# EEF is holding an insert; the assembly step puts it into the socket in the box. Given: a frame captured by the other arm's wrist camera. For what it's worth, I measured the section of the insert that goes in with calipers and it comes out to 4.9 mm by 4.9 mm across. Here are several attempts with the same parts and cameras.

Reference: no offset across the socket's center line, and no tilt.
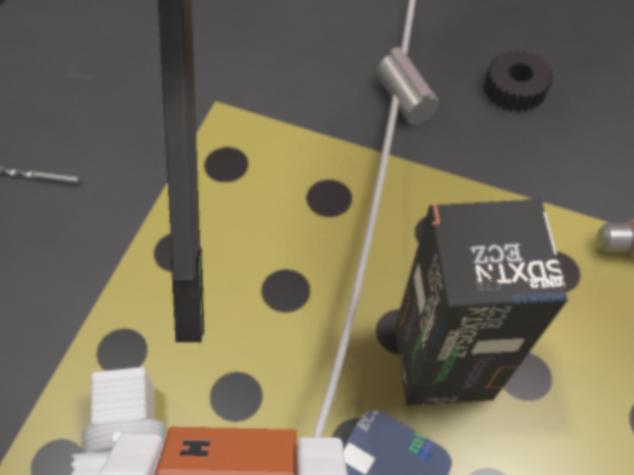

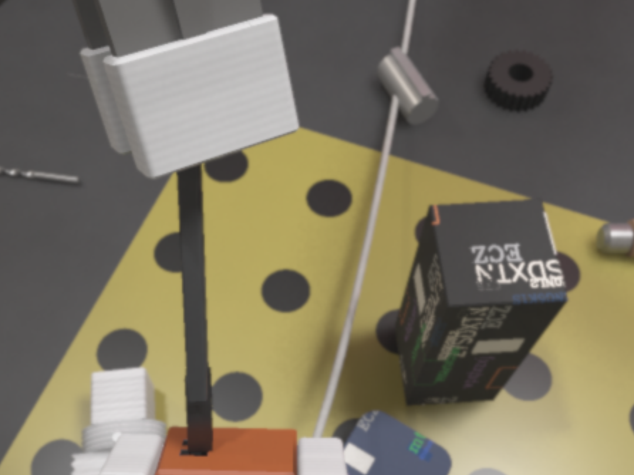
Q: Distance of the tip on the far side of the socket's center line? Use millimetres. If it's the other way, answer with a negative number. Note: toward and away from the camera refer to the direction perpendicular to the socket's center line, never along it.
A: +0.5
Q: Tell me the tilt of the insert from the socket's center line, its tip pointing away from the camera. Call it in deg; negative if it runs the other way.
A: 0
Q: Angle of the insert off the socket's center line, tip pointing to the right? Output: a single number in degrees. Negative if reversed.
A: 0

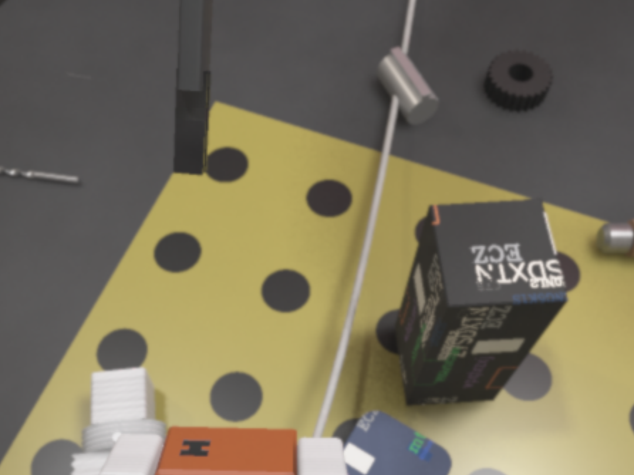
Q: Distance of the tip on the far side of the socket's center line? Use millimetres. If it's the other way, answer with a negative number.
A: +0.9
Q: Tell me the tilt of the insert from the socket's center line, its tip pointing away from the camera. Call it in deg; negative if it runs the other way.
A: -3
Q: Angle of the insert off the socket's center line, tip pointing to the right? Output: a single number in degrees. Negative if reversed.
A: -5
